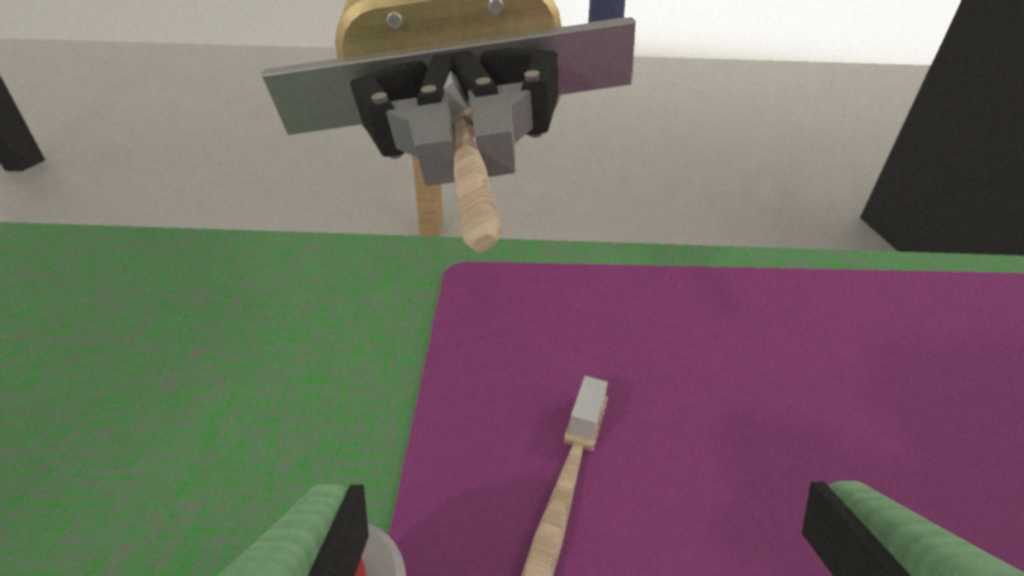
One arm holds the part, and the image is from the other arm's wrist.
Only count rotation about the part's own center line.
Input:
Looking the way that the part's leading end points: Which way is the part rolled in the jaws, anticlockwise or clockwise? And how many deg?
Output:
clockwise, 22 degrees
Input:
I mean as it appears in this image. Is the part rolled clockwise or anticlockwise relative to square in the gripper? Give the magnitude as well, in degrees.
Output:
anticlockwise, 22 degrees
